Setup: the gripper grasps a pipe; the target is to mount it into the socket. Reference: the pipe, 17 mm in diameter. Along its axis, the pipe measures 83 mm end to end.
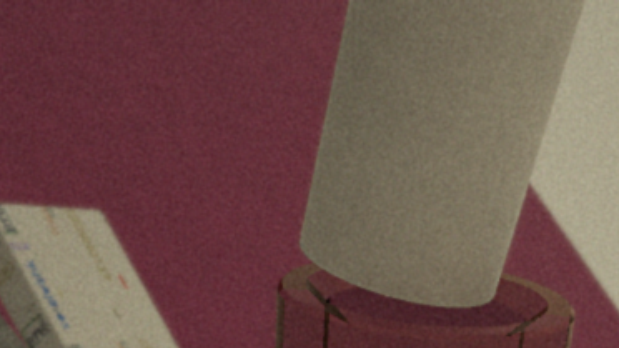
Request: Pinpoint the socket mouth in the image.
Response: [427, 291]

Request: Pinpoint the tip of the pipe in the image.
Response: [398, 265]

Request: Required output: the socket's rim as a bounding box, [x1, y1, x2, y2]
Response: [326, 266, 528, 320]

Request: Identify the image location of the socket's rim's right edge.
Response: [528, 301]

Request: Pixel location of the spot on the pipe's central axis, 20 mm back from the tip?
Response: [463, 13]

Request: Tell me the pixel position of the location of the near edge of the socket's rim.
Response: [427, 319]

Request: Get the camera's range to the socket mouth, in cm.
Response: 8.6 cm

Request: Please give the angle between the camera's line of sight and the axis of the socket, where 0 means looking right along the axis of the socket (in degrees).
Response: 76 degrees

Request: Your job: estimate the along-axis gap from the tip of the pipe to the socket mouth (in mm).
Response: 2 mm

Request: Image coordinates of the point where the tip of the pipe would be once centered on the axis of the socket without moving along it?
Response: [430, 268]

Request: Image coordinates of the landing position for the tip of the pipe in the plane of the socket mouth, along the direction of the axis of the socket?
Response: [396, 288]

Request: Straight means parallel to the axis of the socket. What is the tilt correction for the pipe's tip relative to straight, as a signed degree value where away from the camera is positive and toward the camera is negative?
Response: -4°
